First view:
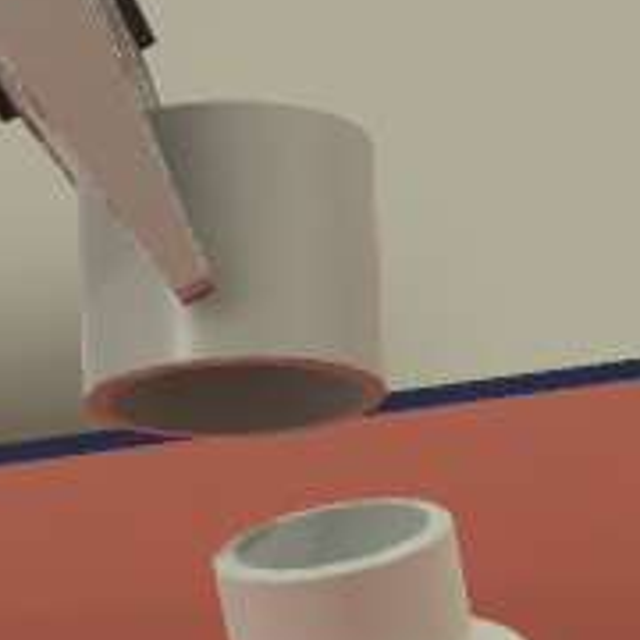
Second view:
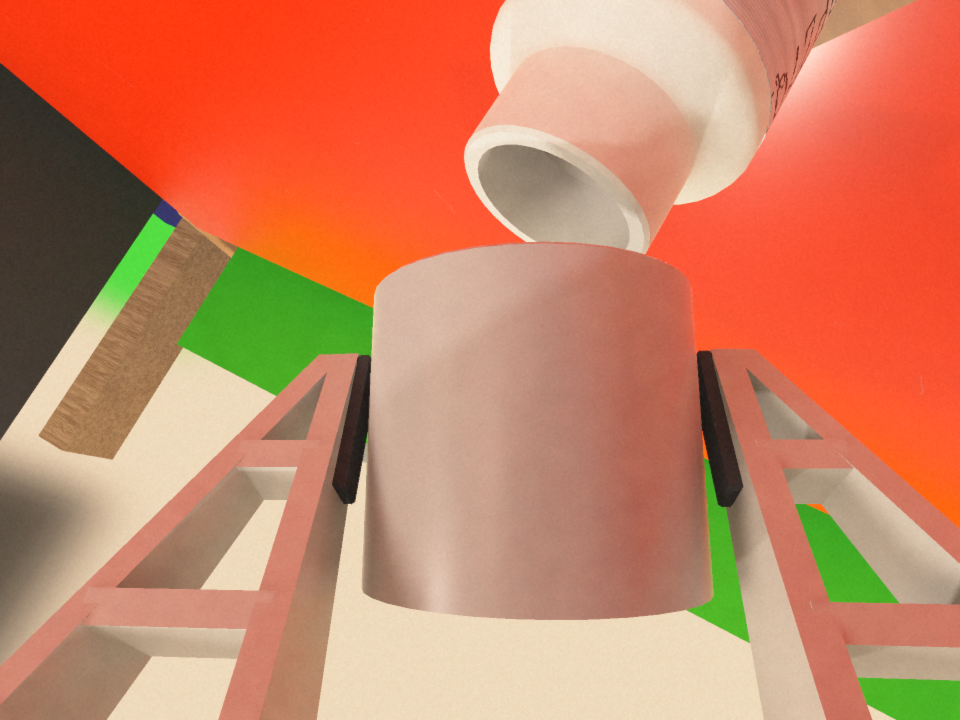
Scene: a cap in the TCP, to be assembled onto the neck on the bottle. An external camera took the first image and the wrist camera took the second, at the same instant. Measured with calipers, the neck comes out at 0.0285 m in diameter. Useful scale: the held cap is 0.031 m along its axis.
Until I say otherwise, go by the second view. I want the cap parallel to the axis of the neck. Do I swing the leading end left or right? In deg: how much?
30° right
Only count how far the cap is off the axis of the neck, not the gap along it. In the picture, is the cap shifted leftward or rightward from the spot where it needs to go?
It's shifted rightward.
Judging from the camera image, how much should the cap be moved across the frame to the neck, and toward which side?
3.9 mm toward the left
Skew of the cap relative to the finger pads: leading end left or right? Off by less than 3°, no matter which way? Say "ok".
ok
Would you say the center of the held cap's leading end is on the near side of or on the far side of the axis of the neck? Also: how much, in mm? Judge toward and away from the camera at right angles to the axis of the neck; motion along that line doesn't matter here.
9.6 mm to the near side
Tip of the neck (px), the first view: [331, 535]
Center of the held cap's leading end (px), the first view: [236, 400]
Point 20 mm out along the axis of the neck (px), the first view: [299, 374]
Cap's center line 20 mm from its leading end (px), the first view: [229, 239]
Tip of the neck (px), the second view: [551, 207]
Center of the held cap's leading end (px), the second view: [529, 301]
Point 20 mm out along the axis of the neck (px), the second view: [476, 327]
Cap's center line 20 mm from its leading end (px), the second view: [531, 478]
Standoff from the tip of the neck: 16.7 mm
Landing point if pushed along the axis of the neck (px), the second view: [596, 190]
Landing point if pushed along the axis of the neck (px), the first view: [264, 533]
